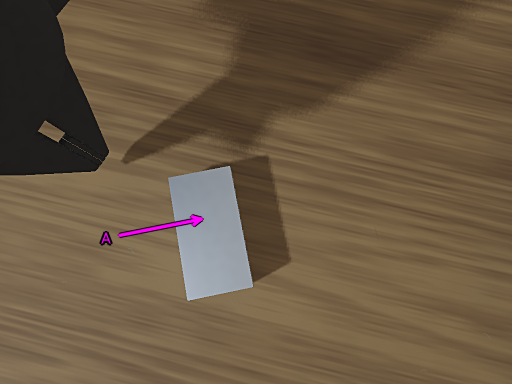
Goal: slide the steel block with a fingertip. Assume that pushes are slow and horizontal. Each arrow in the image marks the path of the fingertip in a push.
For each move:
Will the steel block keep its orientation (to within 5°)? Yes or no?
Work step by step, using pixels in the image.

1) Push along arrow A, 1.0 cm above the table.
Center of mass: (212, 231)
Path: (120, 235) to (200, 219)
Looking along the push, its line passes 0.8 cm left of the center of mass.
Pushing on the left turns it clockwise.
Answer: No
